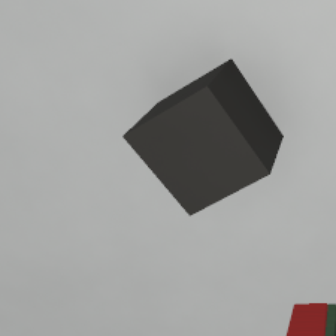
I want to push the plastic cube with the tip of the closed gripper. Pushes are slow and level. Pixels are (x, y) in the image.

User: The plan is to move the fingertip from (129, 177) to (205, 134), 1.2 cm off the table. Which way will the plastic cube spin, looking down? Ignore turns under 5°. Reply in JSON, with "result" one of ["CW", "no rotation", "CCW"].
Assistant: {"result": "no rotation"}
